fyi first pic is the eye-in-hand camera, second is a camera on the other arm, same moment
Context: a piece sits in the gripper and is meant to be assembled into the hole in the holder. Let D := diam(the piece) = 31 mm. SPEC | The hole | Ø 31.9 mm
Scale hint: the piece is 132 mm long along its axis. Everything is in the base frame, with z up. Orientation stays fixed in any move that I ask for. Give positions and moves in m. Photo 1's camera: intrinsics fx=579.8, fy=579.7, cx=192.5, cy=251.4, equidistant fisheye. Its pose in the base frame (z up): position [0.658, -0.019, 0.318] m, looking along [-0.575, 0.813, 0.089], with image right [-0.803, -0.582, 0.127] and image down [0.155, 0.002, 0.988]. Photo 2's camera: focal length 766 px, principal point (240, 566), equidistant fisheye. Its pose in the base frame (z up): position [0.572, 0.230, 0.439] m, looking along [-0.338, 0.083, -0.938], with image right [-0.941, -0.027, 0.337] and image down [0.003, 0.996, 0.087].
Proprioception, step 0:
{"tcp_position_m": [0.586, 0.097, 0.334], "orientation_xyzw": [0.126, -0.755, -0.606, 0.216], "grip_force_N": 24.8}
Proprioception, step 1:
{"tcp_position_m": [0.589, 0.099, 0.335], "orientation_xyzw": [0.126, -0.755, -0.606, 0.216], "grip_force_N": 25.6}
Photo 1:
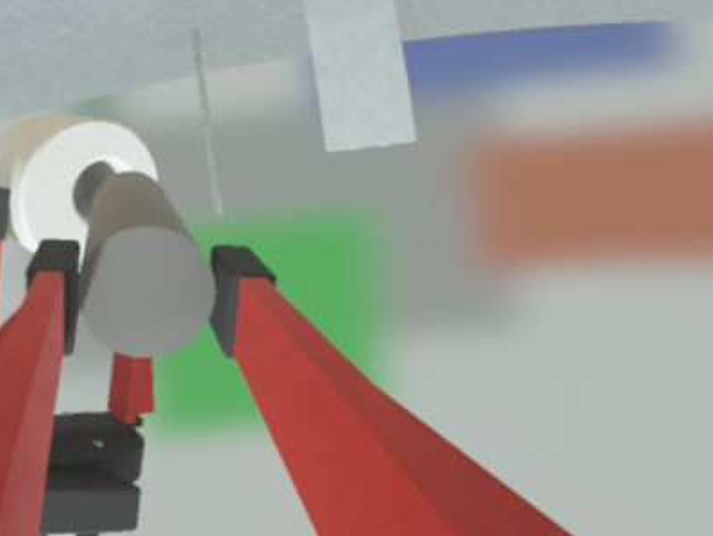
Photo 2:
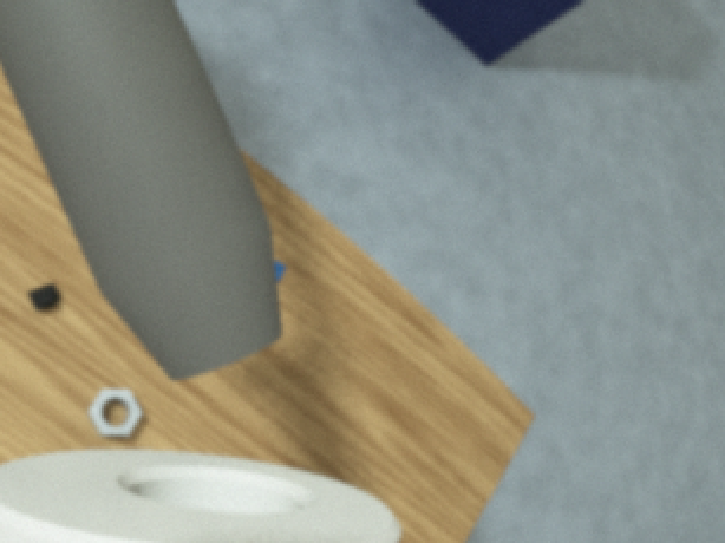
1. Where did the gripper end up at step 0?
[0.586, 0.097, 0.334]
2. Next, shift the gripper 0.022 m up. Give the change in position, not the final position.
[0.000, 0.000, 0.022]
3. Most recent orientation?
[0.126, -0.755, -0.606, 0.216]
